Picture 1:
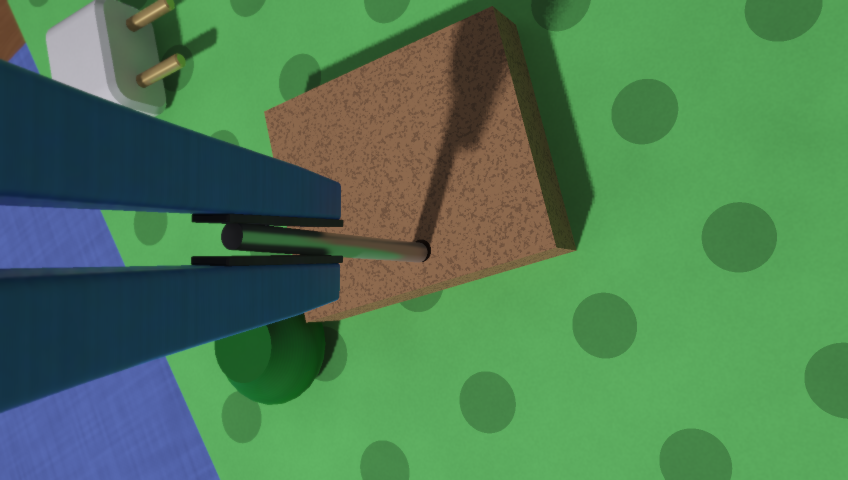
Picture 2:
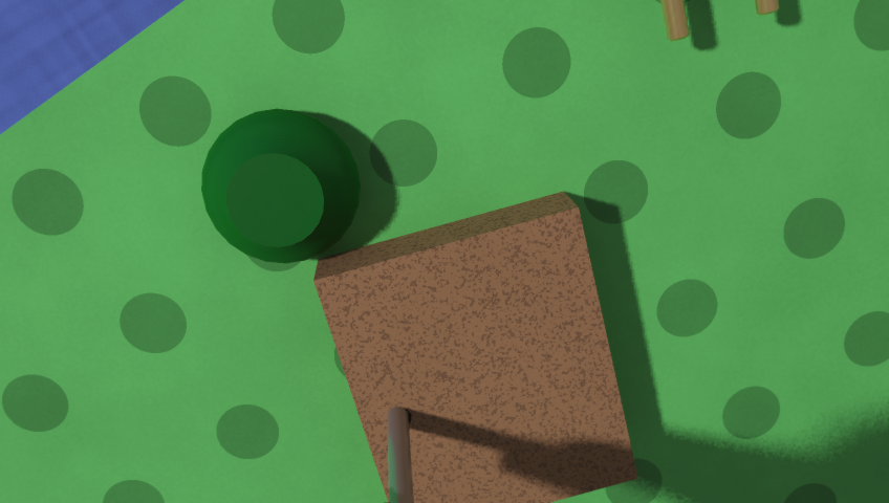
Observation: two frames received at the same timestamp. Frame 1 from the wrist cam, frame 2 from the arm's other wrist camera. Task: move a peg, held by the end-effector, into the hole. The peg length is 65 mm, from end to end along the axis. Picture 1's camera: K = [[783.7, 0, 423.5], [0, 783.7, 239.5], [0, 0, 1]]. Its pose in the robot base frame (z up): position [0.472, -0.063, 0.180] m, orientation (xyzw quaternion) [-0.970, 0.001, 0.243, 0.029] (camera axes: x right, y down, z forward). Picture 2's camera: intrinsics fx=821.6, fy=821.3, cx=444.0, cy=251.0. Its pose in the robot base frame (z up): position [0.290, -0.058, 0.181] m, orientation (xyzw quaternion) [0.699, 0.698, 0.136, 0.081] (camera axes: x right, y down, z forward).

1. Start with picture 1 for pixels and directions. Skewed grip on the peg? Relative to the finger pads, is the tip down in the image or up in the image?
Down
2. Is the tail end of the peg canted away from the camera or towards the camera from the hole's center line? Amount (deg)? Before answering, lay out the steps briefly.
Tip at (418, 252)
50 mm back along its center line: (288, 240)
If it were straight, that would be at (288, 240)
The difference has a component of 0.0 px away from the camera
At about 4.37 px/mm, that's 0.0 / 4.37 = 0.0 mm
Its tail end leans asin(0.0 / 50) = 0° that way
Answer: 0°
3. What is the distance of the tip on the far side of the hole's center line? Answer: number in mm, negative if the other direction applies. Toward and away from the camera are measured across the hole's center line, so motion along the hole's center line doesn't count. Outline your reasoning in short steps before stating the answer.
Picture 1: tip at (418, 252), hole at (421, 250)
Picture 2: tip at (397, 416), hole at (399, 418)
Let g be the gap along the axis, d the offset away from picture 1's camera, and s the offset downward in picture 1
s ≈ 0.5 mm
In picture 1 it looks 0.5 mm out along the axis: 0.48 g + 0.88 d = 0.5
In picture 2 it looks -0.5 mm out along the axis: 0.49 g - 0.87 d - 0.11 s = -0.5
Solving: g = 0.1 mm, d = 0.5 mm
Answer: 0.5
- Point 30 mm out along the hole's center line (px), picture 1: (351, 244)
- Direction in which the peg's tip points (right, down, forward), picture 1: [0.47, 0.06, 0.88]
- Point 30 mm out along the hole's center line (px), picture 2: (403, 495)
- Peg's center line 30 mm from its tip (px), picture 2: (401, 493)
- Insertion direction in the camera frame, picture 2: [-0.08, -0.30, 0.95]
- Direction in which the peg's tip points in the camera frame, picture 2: [-0.08, -0.30, 0.95]
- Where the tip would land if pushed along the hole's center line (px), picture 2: (397, 415)
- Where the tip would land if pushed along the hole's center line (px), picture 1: (418, 252)
